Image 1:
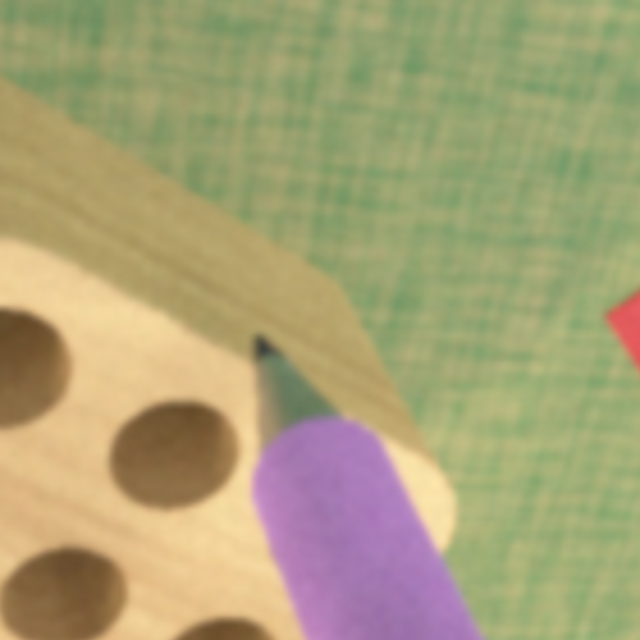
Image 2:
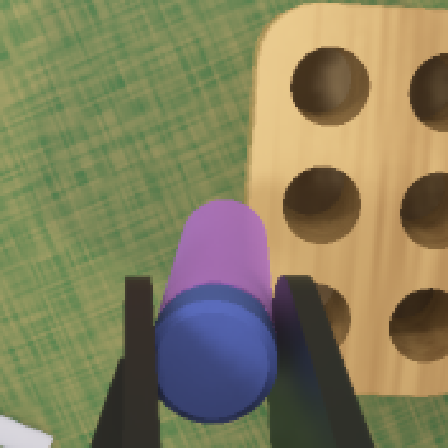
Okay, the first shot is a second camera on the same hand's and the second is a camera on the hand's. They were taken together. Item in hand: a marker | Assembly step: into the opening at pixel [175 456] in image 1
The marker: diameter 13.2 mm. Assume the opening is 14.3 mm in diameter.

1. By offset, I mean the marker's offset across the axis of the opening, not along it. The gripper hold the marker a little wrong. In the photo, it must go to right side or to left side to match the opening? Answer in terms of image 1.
Left side

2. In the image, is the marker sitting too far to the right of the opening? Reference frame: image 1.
Yes

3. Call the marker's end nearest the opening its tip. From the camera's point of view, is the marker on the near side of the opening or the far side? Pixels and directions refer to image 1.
The near side.

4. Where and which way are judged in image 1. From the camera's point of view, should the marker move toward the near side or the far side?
Toward the far side.

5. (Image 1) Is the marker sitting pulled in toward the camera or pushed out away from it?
Pulled in toward the camera, 11 mm.
